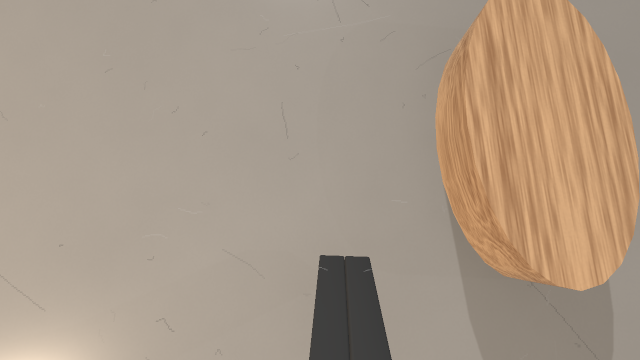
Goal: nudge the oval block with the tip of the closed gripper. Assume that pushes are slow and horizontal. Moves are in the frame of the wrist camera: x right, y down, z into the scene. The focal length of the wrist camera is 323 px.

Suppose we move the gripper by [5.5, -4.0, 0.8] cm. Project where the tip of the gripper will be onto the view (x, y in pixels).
[503, 148]

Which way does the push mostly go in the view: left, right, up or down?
right

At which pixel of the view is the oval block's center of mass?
[523, 135]

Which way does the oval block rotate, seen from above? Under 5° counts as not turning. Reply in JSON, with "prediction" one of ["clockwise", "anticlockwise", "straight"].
{"prediction": "straight"}
